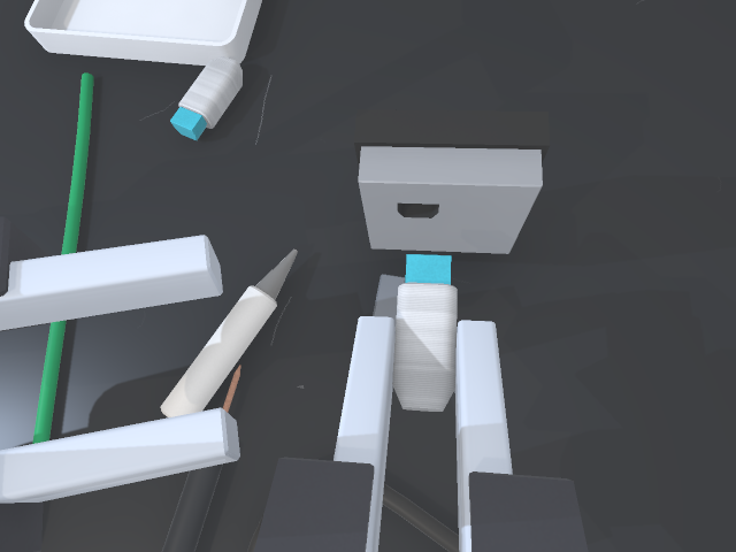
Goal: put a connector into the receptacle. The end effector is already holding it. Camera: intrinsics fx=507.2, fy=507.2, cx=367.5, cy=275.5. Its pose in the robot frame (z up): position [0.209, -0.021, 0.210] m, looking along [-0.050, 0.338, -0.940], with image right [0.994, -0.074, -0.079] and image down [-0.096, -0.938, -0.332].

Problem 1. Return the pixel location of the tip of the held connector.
(428, 260)
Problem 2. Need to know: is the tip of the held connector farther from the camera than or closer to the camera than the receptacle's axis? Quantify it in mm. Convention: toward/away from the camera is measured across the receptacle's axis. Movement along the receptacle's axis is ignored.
closer, 4.0 mm
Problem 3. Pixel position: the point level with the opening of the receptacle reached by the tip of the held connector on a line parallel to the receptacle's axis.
(430, 205)
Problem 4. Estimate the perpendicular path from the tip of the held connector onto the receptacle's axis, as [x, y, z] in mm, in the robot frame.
[-3.9, 0.6, -4.1]
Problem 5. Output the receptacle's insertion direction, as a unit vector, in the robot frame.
[0.15, 0.99, 0.00]
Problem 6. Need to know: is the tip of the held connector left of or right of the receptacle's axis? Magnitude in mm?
right, 4.0 mm
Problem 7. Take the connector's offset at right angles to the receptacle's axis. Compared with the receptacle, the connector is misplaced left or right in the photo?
Right
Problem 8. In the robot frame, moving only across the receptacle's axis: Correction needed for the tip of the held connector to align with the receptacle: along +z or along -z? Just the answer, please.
-z
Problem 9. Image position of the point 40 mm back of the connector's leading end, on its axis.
(423, 393)
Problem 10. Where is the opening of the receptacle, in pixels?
(417, 210)
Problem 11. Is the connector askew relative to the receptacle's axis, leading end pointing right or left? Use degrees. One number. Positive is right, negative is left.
0
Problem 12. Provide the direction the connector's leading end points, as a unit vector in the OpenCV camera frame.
[0.08, -0.94, 0.33]
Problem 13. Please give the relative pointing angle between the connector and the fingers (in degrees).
31°
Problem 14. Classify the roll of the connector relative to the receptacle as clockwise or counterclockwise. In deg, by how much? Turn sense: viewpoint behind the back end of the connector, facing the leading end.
counterclockwise, 1°
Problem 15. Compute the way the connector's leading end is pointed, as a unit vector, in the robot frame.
[0.15, 0.99, 0.00]
